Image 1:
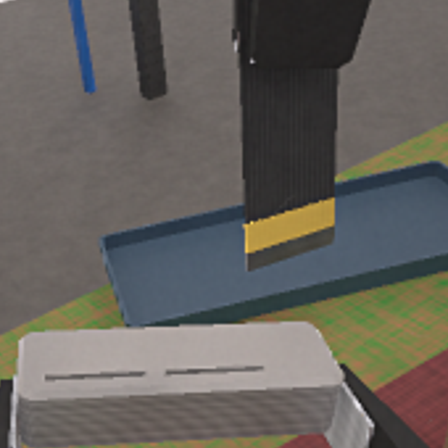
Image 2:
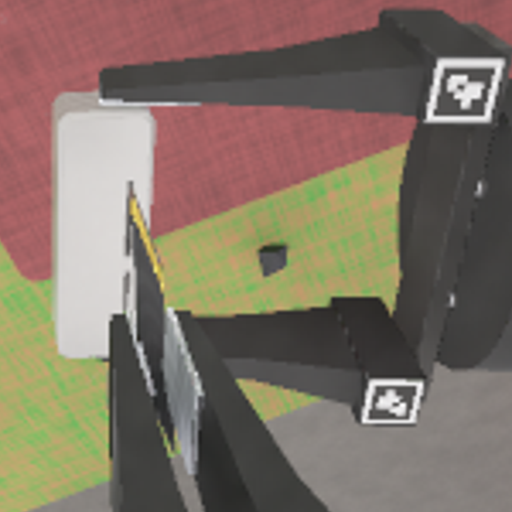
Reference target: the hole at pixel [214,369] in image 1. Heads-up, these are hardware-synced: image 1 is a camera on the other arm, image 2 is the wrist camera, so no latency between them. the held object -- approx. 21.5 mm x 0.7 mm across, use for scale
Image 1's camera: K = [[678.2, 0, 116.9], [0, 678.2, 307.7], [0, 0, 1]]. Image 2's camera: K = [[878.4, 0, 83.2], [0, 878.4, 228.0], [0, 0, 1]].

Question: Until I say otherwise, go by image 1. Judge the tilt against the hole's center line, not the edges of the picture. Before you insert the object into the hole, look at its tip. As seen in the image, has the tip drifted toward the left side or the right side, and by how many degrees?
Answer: The right side, 10 degrees

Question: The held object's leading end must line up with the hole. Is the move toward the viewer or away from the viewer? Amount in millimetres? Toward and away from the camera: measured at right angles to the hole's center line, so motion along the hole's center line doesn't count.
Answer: 5.5 mm toward

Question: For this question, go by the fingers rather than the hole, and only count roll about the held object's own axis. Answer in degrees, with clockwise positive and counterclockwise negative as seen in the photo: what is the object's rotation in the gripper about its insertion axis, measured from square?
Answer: -21°

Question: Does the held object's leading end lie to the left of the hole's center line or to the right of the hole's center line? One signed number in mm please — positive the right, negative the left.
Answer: 11.9

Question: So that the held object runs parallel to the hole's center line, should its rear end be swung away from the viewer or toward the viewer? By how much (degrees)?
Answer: 4° toward

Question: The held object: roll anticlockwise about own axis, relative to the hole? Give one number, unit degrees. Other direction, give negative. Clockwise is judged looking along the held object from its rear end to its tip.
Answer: 20

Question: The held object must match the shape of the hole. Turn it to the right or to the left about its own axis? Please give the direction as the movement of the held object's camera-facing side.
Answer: left
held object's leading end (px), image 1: [290, 256]
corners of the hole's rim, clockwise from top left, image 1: [164, 369], [262, 365], [264, 369], [165, 374]
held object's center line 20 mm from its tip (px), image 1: [290, 160]
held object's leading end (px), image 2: [146, 227]
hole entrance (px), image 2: [129, 220]
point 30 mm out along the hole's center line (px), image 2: [149, 281]
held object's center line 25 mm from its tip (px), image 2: [150, 300]
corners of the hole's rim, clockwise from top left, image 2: [127, 181], [134, 181], [130, 258], [124, 258]
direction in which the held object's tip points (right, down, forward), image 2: [0.02, -0.58, 0.81]
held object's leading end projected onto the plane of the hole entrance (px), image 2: [126, 174]
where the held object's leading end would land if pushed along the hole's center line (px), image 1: [270, 363]
